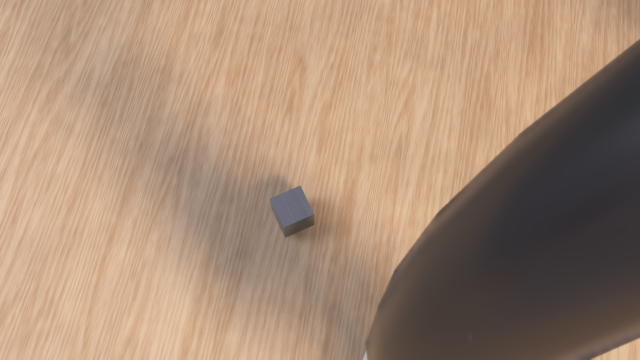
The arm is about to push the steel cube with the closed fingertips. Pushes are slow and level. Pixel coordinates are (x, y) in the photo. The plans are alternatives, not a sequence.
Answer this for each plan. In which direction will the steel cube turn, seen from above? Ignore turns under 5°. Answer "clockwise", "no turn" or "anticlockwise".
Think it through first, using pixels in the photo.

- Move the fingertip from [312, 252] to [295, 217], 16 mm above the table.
Center of mass: [292, 211]
The line of the push goes through the center of mass.
That leaves almost no lever to turn it.
Answer: no turn

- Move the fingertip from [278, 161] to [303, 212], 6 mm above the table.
Center of mass: [292, 211]
Looking along the push, its line passes 8 mm left of the center of mass.
Pushing on the left turns it clockwise.
Answer: clockwise
